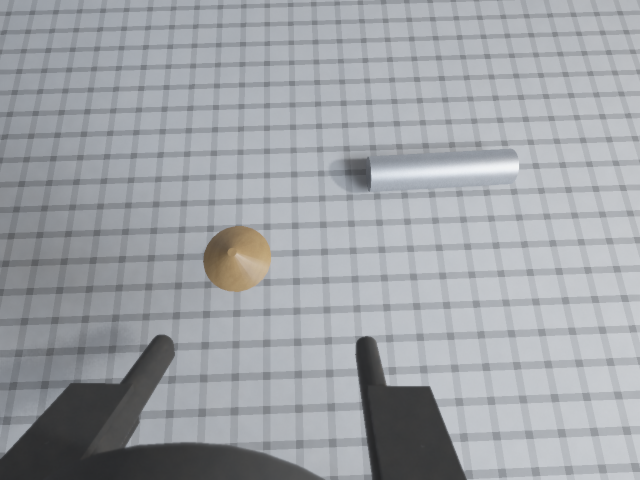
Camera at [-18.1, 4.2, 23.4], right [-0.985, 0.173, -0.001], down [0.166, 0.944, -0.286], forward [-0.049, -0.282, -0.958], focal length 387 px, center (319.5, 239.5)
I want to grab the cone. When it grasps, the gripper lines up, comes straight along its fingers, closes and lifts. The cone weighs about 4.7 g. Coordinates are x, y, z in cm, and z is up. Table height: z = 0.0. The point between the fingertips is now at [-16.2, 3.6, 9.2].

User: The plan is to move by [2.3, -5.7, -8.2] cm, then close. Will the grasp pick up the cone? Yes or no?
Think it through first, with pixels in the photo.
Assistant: Open fingertips: [179, 260] and [286, 260]
Their height above the table: 1.0 cm
Way in: clear.
The fingers overlap it by 0.3 cm from their tips.
They meet a corner or a slope.
That's too steep for friction to hold.
Answer: No

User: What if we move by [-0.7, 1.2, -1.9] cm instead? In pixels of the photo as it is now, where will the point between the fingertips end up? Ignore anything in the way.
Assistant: [292, 376]

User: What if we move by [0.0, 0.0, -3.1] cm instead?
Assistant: [274, 349]

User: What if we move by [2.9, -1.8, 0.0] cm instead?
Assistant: [180, 312]

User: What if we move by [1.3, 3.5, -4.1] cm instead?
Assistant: [259, 437]

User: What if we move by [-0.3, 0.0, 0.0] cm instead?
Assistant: [272, 346]

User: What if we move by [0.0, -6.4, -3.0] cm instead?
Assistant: [255, 211]

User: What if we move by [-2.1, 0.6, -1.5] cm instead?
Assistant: [326, 353]

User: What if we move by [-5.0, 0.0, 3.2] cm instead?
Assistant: [426, 313]
